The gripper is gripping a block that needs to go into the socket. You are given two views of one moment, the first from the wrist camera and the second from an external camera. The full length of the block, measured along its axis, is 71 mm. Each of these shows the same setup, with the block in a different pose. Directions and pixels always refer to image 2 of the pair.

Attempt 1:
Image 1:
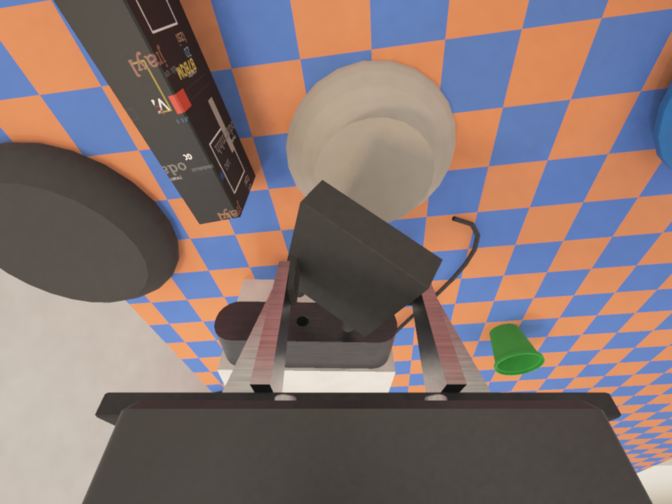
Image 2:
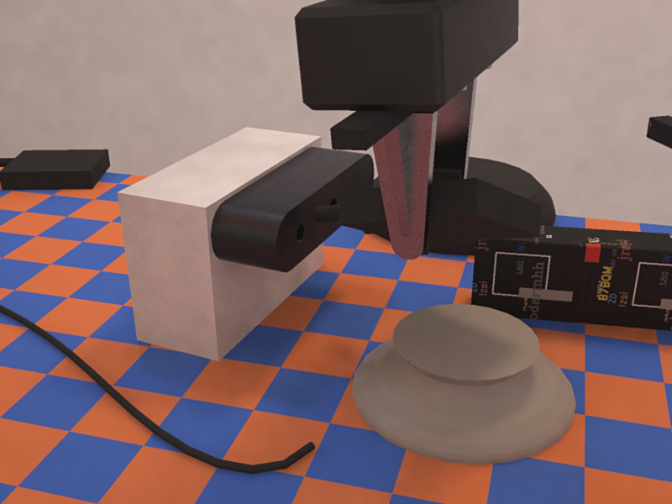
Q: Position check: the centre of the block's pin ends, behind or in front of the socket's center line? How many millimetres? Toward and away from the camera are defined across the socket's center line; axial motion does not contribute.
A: 4.2 mm behind

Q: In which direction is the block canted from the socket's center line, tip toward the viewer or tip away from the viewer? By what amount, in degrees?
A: 19 degrees away

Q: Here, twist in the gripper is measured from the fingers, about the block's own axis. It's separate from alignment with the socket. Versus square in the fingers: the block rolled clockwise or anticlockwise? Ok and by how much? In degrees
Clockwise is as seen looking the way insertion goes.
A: 32 degrees clockwise

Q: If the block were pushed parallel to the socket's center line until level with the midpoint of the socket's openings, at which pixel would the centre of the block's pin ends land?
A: (322, 217)

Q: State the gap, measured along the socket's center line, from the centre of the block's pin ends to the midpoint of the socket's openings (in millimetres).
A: 8.5

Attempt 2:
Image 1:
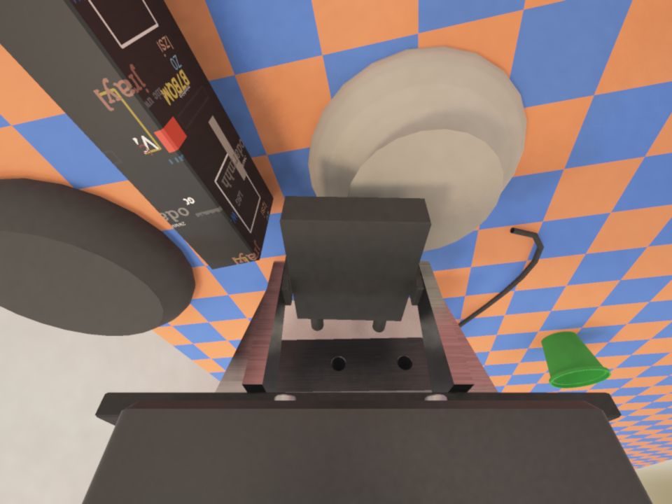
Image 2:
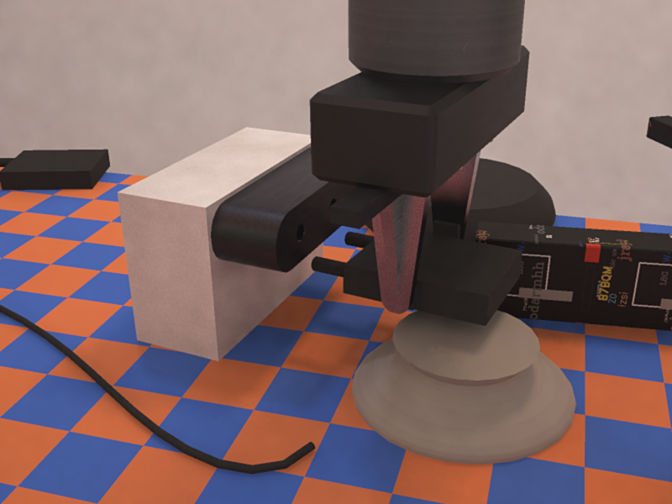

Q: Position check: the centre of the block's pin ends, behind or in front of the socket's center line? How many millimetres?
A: 16.1 mm behind

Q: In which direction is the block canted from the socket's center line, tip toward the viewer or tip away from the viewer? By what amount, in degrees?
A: 3 degrees away

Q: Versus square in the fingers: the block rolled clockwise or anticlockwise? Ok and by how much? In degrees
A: 2 degrees clockwise

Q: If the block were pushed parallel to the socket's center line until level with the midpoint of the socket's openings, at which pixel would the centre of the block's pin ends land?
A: (328, 249)

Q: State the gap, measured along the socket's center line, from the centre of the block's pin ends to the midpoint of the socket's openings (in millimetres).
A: 0.9
